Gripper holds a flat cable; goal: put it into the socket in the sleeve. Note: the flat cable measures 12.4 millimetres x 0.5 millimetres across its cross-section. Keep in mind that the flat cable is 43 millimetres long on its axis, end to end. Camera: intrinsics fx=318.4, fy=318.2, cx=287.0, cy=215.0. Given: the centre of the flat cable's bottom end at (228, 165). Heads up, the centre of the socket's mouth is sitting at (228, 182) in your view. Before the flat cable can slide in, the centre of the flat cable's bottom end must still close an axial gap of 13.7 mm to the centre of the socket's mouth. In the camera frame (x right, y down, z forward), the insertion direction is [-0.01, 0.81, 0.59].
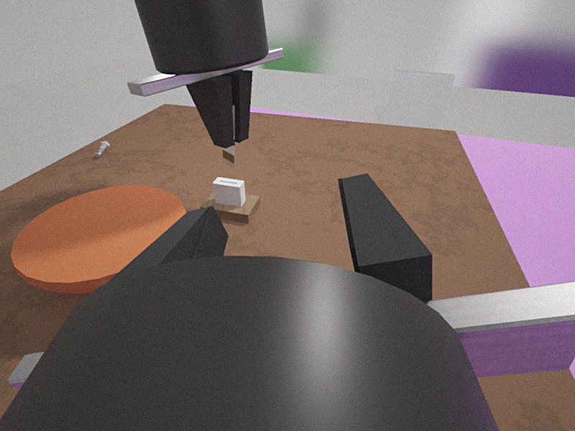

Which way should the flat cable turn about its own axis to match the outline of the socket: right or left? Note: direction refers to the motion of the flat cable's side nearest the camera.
Right
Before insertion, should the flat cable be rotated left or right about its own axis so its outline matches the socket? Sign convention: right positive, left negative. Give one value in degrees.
29
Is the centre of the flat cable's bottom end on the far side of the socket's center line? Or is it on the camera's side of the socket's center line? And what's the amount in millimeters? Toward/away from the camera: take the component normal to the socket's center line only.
1.0 mm to the camera's side
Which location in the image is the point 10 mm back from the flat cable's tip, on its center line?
(228, 152)
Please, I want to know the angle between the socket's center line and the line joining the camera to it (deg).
60
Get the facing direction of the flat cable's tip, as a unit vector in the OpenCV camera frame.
[-0.10, 0.82, 0.57]
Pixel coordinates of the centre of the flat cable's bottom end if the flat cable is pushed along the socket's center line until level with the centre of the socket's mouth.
(230, 182)
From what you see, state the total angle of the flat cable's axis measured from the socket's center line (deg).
5
